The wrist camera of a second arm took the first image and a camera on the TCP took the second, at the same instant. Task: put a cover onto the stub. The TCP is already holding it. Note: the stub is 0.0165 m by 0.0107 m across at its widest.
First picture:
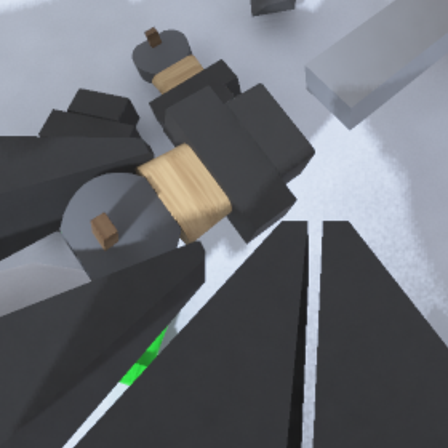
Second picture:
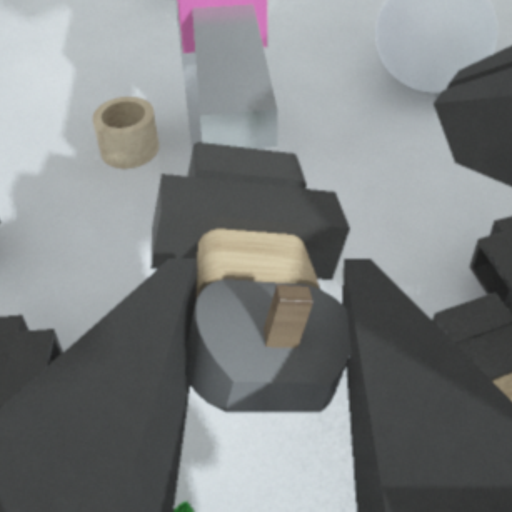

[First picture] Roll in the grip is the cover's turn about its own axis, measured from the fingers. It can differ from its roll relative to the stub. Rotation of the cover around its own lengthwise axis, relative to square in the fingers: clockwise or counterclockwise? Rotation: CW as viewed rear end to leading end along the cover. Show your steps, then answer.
Across its leading end, its midline runs from x=254, y=95 to x=308, y=163
Square in the fingers, that would run from x=253, y=101 to x=310, y=158
So it's rolled about 14° clockwise
Answer: Clockwise
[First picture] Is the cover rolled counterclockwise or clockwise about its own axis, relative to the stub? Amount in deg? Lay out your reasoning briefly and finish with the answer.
Across its leading end, its midline runs from x=254, y=95 to x=308, y=163
Matched to the stub, that would run from x=253, y=101 to x=310, y=158
So it's rolled about 15° clockwise
Answer: Clockwise, 15 deg
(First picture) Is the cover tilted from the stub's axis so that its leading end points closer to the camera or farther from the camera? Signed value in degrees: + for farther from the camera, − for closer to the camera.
9
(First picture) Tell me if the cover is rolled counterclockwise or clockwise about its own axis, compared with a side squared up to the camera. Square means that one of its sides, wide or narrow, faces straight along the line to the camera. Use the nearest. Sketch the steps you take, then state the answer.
Across its leading end, its midline runs from x=254, y=95 to x=308, y=163
Square to the camera, that would run from x=257, y=92 to x=305, y=166
So it's rolled about 13° counterclockwise
Answer: Counterclockwise
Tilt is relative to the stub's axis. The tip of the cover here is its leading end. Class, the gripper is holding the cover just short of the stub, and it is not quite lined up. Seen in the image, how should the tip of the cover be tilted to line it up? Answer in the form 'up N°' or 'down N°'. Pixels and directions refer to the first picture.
up 4°
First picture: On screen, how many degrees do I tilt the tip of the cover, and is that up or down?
4°, up
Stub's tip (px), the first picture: x=327, y=98
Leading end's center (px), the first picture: x=281, y=129
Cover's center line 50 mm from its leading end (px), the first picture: x=83, y=258
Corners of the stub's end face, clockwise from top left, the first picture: x=304, y=64, x=350, y=108, x=350, y=130, x=306, y=89
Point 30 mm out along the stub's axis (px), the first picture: x=227, y=173
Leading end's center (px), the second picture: x=239, y=178
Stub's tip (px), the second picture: x=239, y=131
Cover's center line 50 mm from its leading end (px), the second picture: x=277, y=392
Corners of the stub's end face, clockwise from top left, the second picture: x=199, y=115, x=277, y=109, x=277, y=146, x=203, y=153
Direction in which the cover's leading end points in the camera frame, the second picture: [-0.17, -0.47, 0.87]
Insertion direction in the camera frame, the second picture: [-0.16, -0.61, 0.77]
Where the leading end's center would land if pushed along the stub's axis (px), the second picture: x=234, y=135
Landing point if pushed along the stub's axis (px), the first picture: x=324, y=96
